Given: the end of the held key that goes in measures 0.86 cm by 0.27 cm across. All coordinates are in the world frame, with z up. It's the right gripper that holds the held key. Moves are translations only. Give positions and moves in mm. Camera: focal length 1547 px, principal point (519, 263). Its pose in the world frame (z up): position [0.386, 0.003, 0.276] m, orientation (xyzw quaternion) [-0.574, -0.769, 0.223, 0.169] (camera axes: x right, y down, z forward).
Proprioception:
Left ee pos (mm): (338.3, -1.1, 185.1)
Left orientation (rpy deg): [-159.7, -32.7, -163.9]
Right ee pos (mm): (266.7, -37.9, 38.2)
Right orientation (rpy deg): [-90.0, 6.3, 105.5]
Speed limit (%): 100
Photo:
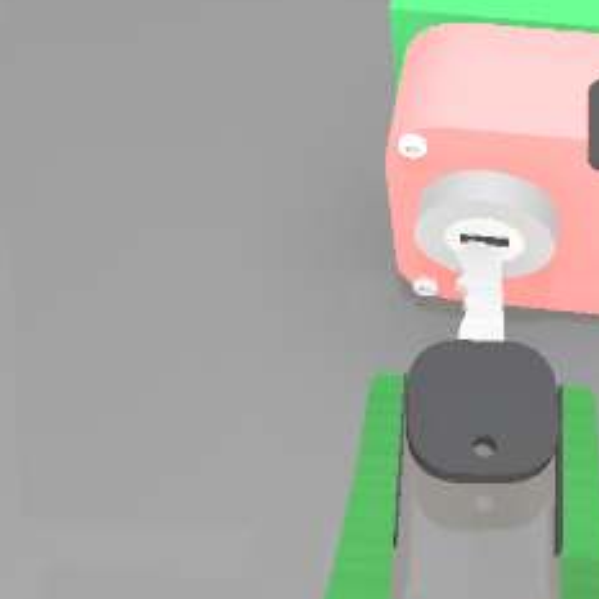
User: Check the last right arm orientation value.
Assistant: [-90.0, 6.3, 105.5]

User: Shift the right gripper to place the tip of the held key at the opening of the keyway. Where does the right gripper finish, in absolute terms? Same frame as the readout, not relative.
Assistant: (265.4, -36.6, 38.3)
